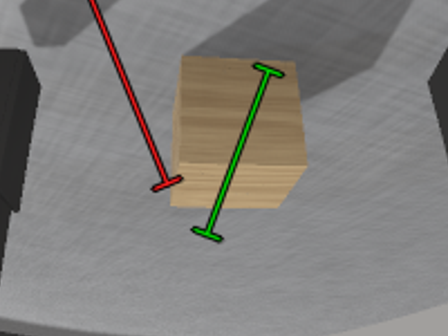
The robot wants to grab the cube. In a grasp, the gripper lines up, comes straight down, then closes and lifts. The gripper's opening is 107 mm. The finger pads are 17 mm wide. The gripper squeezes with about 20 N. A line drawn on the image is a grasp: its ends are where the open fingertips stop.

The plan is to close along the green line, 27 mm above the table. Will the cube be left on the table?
No
